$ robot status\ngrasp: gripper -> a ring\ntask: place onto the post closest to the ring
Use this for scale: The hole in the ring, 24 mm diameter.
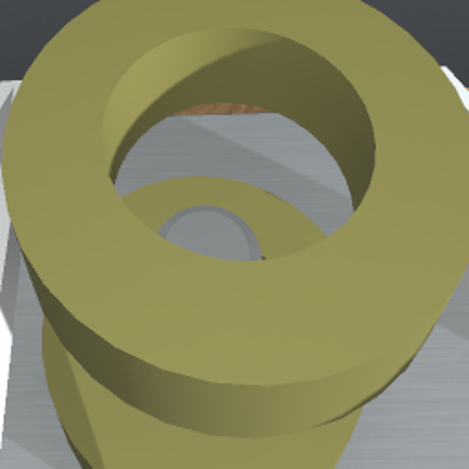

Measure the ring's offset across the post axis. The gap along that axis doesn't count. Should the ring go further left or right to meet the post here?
left
